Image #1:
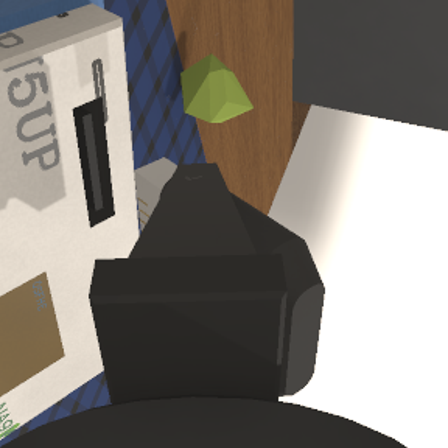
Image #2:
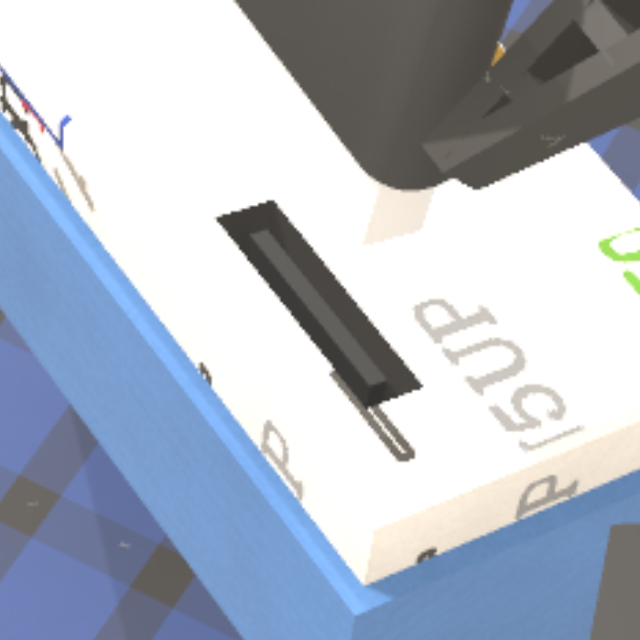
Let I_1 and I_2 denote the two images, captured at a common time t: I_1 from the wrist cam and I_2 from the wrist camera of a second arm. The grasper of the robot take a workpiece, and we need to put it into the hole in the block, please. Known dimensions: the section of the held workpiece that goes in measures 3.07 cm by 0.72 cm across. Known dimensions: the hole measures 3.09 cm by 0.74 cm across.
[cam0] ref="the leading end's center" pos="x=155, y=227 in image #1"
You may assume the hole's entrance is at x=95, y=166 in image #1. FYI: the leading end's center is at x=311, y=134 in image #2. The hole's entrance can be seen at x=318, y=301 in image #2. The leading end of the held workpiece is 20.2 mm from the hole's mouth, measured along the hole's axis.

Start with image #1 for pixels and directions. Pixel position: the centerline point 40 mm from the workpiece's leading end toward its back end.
x=289, y=332
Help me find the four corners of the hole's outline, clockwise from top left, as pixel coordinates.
x=72, y=108, x=102, y=96, x=115, y=214, x=90, y=228
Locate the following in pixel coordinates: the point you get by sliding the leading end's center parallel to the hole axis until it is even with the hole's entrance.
x=97, y=185
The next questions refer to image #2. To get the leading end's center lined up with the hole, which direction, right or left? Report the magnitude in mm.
right, 3 mm
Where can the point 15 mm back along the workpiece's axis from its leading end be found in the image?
x=340, y=25
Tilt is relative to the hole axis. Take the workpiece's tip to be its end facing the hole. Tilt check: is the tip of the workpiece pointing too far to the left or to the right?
left
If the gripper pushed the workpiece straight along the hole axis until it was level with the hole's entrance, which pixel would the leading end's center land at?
x=295, y=270
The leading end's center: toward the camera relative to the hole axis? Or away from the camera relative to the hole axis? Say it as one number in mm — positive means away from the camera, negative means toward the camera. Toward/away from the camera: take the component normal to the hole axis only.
4
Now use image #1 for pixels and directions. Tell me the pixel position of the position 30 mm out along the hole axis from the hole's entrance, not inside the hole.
x=187, y=230
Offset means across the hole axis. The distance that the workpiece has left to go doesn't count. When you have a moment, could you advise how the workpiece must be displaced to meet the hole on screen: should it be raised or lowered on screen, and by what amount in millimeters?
Raised, 3 mm
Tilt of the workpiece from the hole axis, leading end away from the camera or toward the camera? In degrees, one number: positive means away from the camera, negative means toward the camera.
6
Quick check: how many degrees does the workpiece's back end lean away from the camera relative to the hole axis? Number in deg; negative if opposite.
-6
